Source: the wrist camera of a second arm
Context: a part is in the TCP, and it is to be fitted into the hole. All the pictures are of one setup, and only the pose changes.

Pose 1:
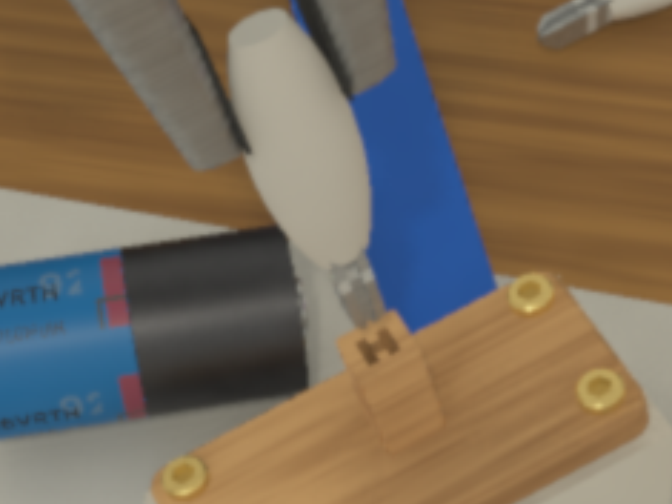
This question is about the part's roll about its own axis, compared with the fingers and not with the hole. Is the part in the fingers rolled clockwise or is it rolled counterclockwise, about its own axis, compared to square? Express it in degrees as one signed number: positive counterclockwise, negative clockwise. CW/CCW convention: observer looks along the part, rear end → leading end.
0.0
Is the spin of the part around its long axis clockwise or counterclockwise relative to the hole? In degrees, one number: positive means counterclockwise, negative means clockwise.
0.0
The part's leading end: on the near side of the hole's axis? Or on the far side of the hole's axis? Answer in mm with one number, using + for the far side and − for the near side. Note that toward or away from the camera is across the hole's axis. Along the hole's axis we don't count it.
0.0
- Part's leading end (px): [367, 319]

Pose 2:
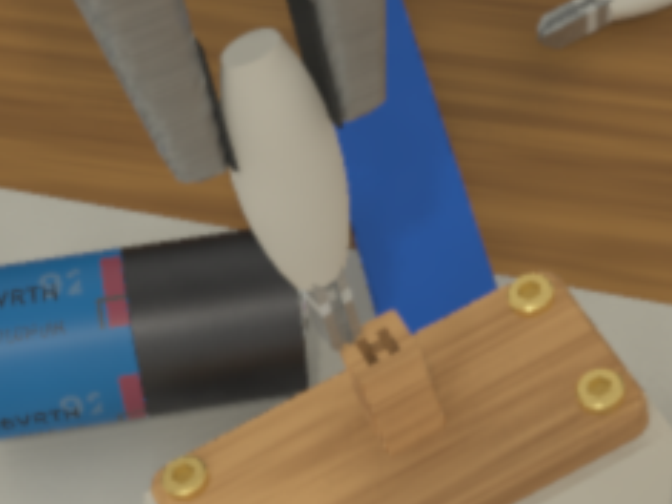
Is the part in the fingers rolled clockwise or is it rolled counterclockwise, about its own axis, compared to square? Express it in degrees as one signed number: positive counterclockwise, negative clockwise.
8.6
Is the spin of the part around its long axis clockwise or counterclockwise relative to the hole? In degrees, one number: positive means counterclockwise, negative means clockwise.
8.8
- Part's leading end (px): [342, 342]

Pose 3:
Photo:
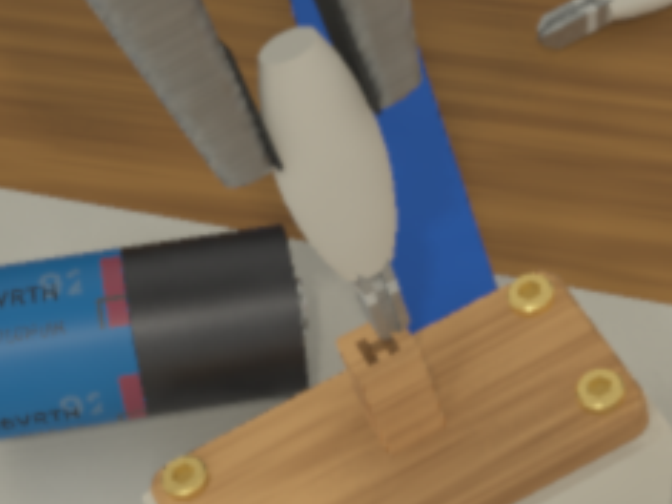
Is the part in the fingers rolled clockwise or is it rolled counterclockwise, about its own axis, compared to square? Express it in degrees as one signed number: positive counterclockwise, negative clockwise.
0.0
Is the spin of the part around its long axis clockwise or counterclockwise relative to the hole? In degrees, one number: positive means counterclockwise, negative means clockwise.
2.4
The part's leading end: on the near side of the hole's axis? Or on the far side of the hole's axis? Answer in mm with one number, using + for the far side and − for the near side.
0.5
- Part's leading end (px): [391, 330]

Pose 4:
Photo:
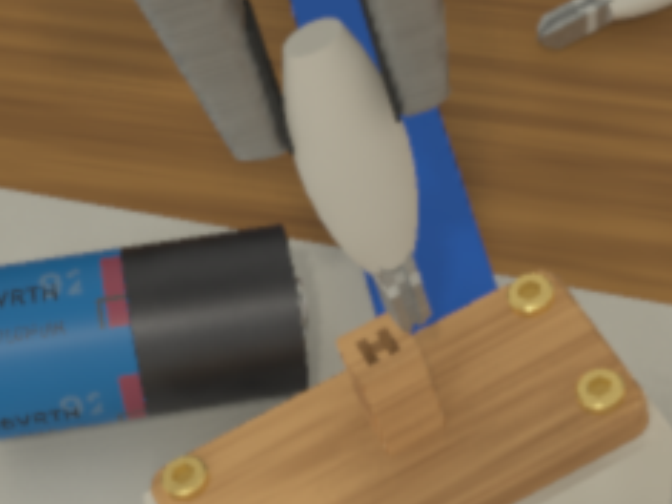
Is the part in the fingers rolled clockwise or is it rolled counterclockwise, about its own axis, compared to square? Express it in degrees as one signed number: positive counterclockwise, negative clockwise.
19.3
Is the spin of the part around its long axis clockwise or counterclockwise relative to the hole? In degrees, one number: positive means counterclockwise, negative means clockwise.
3.8
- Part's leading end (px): [412, 322]

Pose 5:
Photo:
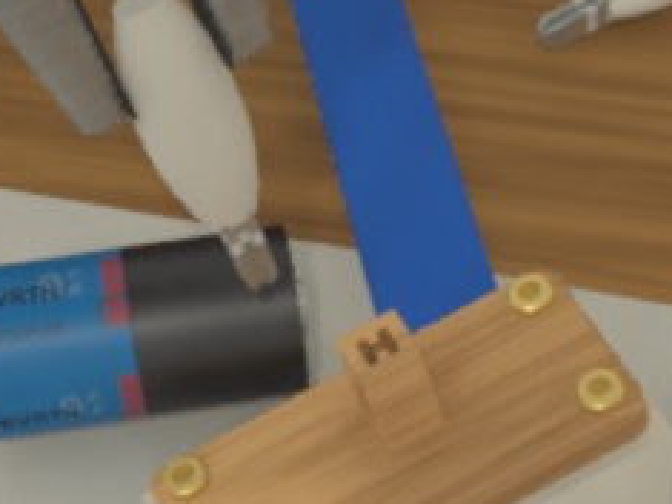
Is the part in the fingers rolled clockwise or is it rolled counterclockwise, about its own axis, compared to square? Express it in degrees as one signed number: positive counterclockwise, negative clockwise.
1.4
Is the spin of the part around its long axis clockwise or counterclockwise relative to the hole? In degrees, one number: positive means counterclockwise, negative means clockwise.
1.4
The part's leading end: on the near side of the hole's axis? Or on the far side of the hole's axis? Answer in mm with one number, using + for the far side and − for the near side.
19.1
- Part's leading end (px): [262, 281]

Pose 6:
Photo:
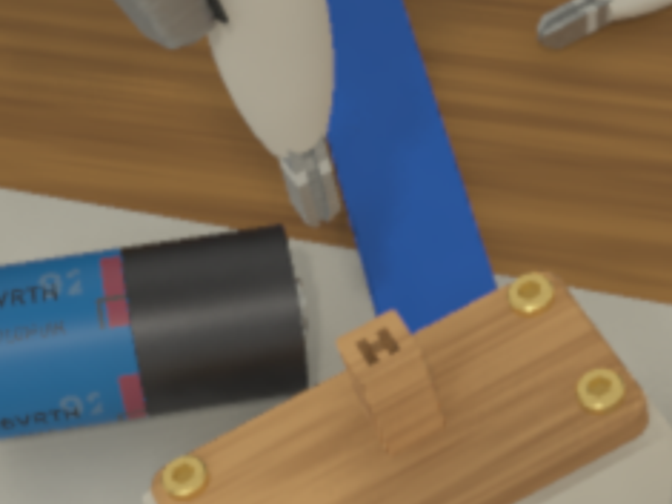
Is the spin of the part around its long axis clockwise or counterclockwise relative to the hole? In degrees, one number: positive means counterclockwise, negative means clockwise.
3.1
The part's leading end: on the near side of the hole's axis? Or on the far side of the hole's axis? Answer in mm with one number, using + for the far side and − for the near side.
0.9
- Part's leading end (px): [319, 218]

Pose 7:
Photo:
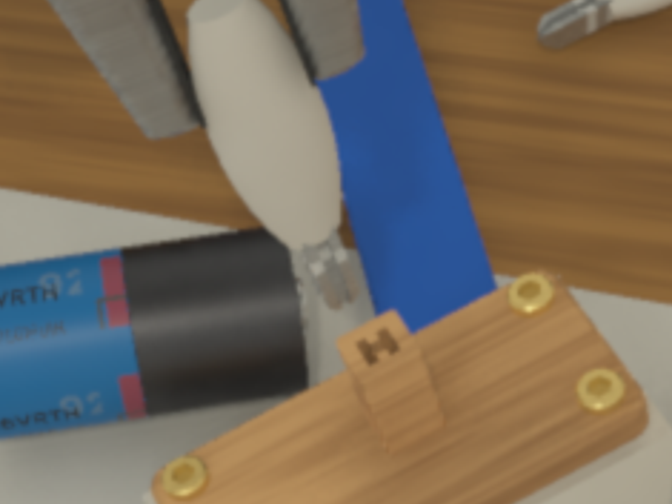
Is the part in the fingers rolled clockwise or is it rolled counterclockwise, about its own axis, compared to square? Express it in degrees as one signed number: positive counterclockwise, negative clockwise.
12.8
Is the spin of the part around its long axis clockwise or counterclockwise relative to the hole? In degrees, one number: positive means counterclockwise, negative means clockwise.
1.8
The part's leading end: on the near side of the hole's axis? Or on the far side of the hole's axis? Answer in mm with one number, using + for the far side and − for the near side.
-0.3
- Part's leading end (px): [342, 300]

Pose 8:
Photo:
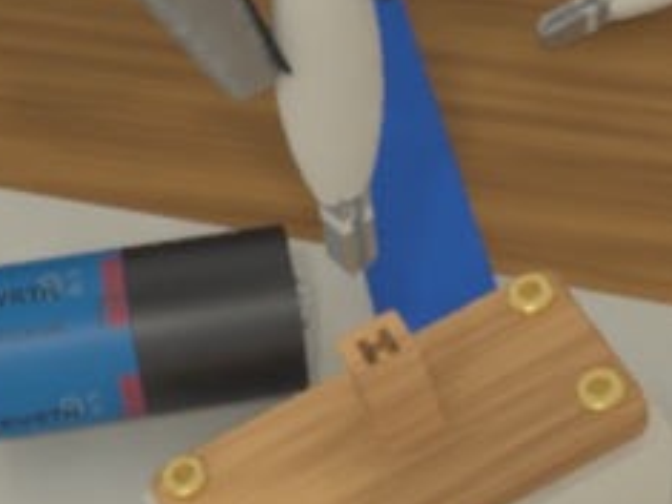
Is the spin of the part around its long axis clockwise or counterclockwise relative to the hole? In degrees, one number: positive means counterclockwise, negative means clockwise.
14.0
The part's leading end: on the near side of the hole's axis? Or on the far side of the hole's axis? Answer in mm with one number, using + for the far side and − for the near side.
1.3
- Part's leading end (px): [353, 268]
